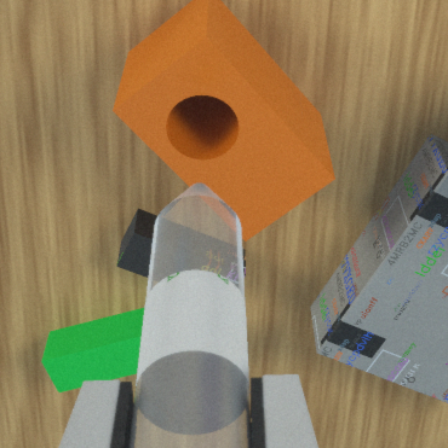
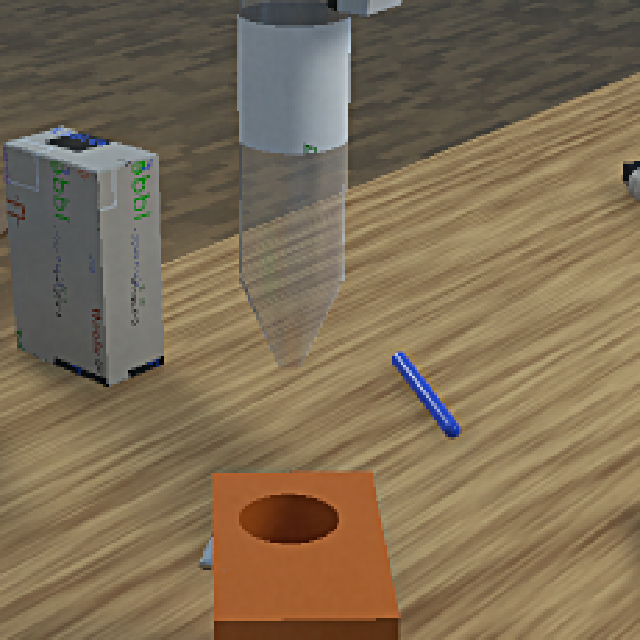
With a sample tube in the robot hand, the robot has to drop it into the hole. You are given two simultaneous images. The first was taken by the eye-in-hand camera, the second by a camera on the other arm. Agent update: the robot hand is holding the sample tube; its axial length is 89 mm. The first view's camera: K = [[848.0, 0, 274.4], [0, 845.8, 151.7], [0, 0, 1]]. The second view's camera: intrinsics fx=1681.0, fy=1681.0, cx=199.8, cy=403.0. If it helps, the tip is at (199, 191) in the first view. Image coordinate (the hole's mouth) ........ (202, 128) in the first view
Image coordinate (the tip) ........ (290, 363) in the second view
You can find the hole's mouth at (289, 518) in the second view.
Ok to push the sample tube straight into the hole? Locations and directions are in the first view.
Yes. It's lined up and straight, so guide it straight in.
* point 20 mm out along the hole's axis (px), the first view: (200, 163)
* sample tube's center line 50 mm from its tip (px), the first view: (194, 329)
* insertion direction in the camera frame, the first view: [-0.05, -0.48, 0.88]
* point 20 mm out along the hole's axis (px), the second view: (289, 428)
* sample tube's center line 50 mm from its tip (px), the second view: (293, 107)
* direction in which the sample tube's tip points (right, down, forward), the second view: [0.01, 0.90, 0.44]
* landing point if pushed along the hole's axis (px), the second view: (289, 518)
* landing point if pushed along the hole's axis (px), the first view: (202, 127)
